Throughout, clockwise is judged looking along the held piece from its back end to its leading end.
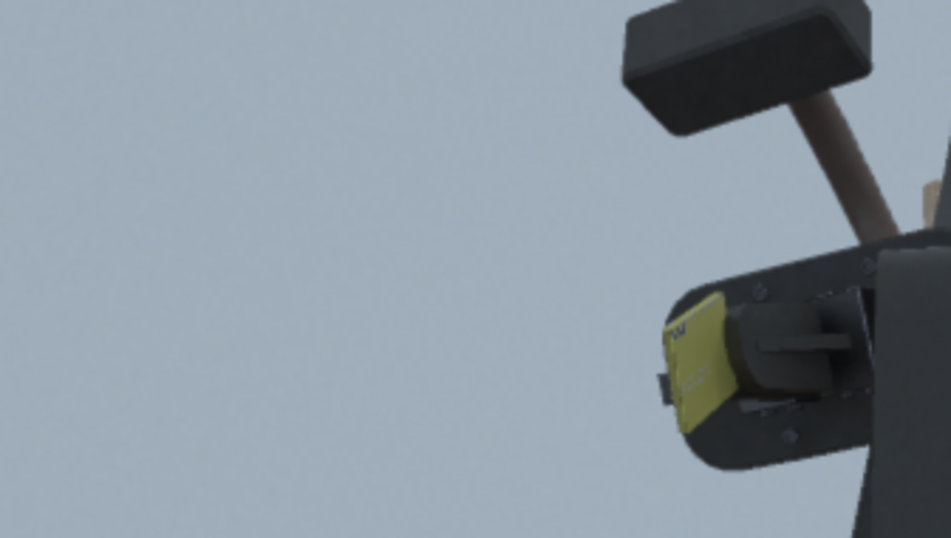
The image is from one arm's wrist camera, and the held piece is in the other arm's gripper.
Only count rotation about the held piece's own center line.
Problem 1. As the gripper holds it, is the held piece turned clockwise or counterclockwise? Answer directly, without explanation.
Counterclockwise
